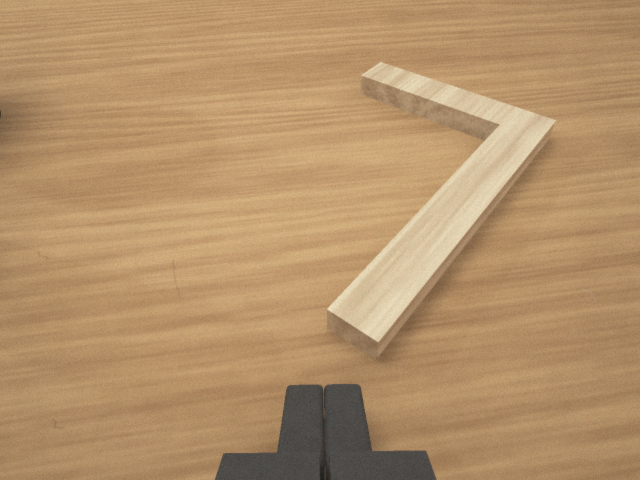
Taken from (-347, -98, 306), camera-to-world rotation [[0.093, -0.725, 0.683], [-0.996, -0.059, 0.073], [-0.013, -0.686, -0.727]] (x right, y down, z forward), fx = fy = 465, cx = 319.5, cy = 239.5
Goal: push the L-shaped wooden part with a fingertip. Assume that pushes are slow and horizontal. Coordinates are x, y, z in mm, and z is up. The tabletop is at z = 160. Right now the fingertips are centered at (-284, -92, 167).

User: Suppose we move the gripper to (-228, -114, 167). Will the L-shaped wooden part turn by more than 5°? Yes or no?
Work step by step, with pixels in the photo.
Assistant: The push goes from (323, 400) to (393, 266).
In the photo, it goes mostly up.
The center of mass is at (449, 163).
The push's line passes through the center of mass.
Pushing up, through the center of mass, slides it with almost no turn.
Answer: No

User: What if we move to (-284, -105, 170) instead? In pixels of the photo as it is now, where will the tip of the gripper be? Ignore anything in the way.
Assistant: (365, 400)
